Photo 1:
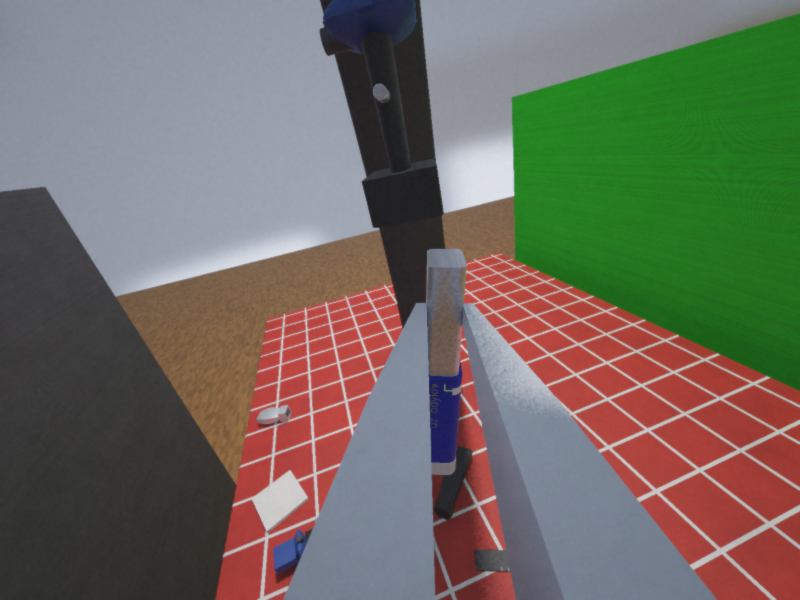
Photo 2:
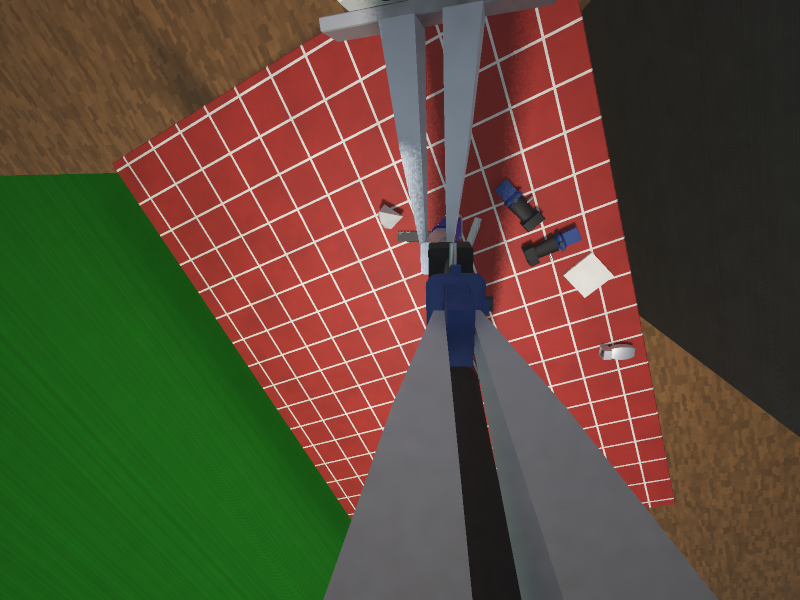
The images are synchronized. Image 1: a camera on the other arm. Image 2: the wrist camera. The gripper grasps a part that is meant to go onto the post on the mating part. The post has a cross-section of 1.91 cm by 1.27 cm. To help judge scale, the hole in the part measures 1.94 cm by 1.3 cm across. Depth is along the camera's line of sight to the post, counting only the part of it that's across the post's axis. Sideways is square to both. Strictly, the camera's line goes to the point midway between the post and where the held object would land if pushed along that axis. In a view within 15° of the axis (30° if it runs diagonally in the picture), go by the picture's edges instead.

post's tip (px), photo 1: x=445, y=257
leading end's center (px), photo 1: x=409, y=212
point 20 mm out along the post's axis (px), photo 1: x=448, y=197
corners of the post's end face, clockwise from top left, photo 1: x=426, y=248, x=461, y=248, x=467, y=267, x=427, y=267
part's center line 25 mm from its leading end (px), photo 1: x=393, y=126
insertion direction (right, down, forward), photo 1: [0.02, 0.89, 0.45]
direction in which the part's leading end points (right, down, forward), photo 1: [0.20, 0.88, 0.44]
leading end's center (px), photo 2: x=449, y=267
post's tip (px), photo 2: x=431, y=258
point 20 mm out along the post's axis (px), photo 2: x=424, y=269
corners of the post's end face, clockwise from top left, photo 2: x=420, y=242, x=442, y=242, x=442, y=275, x=421, y=274
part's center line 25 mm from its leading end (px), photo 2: x=451, y=284
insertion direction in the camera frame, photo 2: [0.27, -0.38, 0.88]
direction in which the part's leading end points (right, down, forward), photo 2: [0.09, -0.38, 0.92]
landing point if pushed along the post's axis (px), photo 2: x=452, y=259
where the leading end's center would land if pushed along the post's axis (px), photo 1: x=409, y=257
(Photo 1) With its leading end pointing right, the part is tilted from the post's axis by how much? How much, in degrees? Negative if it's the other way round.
+10
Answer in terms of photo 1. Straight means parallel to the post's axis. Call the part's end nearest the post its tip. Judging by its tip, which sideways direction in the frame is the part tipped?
Right
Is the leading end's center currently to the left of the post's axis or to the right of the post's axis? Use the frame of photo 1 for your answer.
left
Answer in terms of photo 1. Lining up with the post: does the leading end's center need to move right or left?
right
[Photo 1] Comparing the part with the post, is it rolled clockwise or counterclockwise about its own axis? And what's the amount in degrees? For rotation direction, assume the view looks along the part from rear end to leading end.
0°
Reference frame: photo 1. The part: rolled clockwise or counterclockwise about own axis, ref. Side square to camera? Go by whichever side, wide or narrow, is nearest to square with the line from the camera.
clockwise
